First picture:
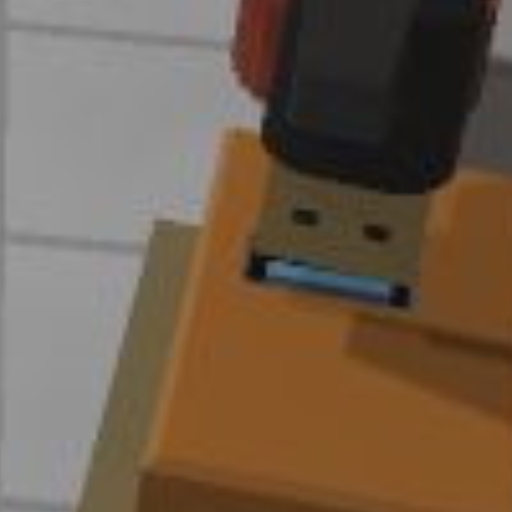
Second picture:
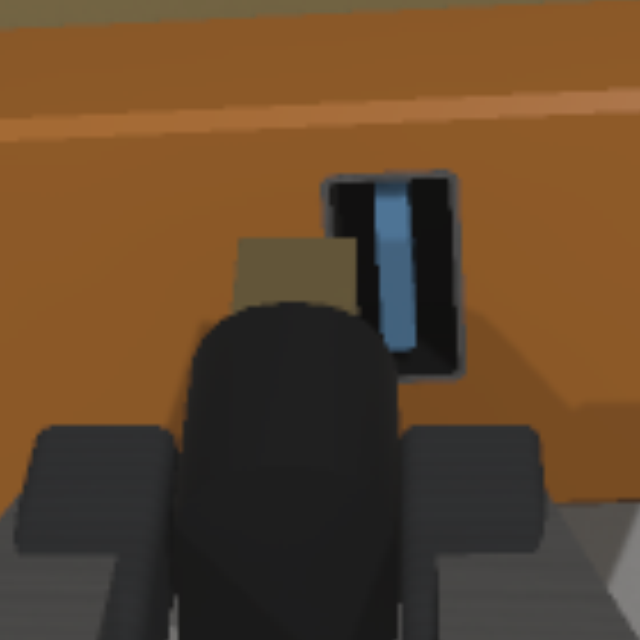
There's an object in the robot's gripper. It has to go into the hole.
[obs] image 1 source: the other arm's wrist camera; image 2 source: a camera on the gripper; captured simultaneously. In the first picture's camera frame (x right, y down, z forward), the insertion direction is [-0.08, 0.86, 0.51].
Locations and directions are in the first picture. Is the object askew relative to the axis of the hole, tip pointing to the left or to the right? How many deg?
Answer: 0.8° left

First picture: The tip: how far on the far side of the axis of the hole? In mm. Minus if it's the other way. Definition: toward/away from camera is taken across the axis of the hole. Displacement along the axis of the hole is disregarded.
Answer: -6.4

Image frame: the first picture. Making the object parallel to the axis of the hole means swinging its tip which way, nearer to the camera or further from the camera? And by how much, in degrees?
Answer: 0.2° further

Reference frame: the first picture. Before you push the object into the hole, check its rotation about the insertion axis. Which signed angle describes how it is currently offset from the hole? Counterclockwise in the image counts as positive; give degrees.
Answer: -2.9°

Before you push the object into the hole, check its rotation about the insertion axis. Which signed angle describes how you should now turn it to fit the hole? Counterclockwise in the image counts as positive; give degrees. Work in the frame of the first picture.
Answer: +2.9°
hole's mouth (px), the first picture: (330, 271)
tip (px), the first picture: (337, 250)
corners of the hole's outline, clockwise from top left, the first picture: (255, 234), (414, 263), (407, 309), (245, 279)
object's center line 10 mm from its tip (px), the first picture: (355, 159)
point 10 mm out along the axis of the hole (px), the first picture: (346, 183)
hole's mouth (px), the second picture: (395, 280)
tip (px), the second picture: (300, 334)
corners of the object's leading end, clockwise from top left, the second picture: (238, 236), (356, 236), (359, 427), (247, 428)
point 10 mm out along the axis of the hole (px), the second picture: (395, 353)
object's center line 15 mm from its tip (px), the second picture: (293, 459)
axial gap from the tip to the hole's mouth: 6.5 mm
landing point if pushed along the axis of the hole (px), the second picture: (304, 288)
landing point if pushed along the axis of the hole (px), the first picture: (326, 307)
